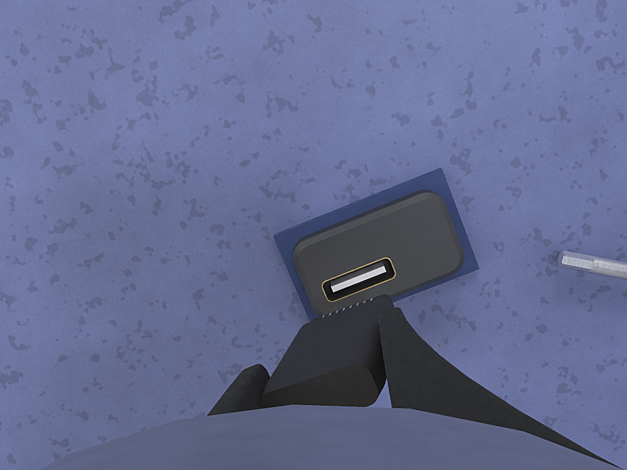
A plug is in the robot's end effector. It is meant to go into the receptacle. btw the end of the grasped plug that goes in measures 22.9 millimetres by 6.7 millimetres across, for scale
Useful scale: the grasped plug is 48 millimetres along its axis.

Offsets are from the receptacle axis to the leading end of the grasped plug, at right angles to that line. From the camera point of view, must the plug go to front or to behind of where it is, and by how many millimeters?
To behind, 1.7 mm
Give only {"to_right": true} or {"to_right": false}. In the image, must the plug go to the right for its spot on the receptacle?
{"to_right": true}
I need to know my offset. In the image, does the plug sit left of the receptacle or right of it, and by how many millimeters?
Left of it, 3.6 mm
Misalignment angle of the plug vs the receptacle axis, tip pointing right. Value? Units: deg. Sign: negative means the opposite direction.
11
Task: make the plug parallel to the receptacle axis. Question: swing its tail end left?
no
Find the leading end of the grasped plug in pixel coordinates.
(352, 317)
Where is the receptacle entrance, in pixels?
(358, 279)
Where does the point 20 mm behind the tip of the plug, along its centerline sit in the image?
(340, 346)
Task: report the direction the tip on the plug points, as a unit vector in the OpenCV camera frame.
[0.20, -0.23, 0.95]
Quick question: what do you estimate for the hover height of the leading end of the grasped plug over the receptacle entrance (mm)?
42.0
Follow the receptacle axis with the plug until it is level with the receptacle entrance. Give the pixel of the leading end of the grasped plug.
(346, 276)
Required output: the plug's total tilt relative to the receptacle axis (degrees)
11
